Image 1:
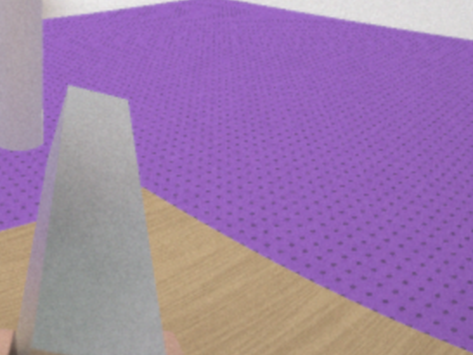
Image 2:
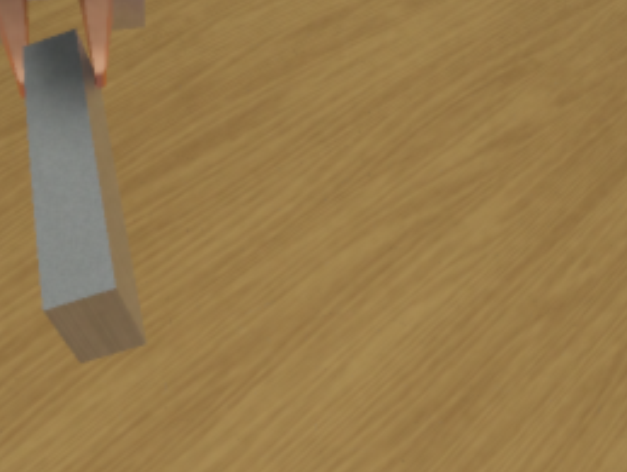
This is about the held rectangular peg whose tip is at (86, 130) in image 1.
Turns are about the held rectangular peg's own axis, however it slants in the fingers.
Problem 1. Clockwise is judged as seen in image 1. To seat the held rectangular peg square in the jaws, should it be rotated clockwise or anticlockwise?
Anticlockwise
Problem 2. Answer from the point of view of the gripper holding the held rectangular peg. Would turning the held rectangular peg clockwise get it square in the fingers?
No
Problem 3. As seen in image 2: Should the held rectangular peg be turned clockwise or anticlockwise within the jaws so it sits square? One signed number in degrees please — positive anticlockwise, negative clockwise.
-15
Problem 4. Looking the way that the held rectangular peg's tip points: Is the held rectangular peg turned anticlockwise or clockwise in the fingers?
Clockwise
